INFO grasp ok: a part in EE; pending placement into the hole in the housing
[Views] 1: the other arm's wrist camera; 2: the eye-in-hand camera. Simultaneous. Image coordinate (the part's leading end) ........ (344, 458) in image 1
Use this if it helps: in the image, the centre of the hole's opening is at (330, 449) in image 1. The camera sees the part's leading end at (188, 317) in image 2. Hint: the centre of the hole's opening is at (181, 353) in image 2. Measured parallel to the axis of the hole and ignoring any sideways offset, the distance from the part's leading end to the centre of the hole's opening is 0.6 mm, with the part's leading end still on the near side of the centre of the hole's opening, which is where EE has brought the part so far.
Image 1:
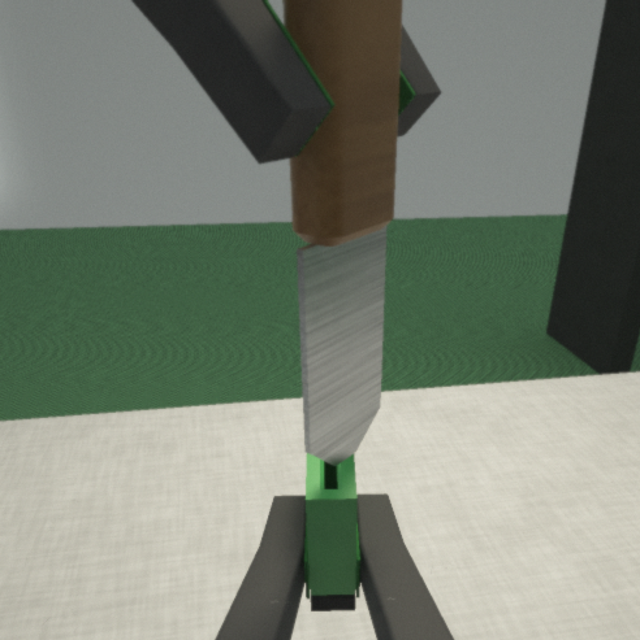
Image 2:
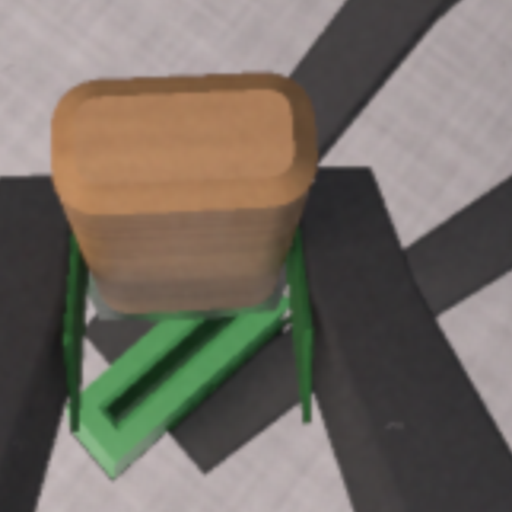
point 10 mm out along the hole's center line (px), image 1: (329, 413)
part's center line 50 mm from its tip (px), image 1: (344, 231)
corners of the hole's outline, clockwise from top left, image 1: (323, 416), (335, 416), (338, 486), (324, 487)
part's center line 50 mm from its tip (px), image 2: (187, 265)
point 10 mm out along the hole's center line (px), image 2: (184, 342)
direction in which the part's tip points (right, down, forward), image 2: [-0.03, 0.27, 0.96]
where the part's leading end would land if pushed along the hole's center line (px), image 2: (188, 317)
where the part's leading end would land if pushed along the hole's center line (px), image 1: (344, 460)

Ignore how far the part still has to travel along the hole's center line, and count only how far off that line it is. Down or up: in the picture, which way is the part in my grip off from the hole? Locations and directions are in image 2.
up

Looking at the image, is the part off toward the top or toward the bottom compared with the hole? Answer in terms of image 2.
It's off toward the top of the image.

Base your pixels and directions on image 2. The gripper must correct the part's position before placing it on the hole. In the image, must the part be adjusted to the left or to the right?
To the left

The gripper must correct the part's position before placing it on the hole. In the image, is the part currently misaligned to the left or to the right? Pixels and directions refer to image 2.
To the right

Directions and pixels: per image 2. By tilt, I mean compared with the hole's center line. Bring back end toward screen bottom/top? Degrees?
Toward screen top, 3°

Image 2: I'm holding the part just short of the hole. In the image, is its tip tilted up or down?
Up

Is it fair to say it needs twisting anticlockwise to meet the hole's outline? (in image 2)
Yes

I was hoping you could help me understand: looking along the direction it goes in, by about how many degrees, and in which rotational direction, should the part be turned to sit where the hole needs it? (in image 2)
39° counterclockwise

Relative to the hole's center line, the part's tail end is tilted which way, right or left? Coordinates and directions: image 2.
left

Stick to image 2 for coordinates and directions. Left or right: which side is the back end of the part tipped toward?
Left

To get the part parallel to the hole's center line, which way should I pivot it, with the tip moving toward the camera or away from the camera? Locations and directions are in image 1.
away

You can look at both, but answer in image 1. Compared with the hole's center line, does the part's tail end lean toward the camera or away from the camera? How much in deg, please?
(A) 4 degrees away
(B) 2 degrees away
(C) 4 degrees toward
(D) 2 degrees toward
A
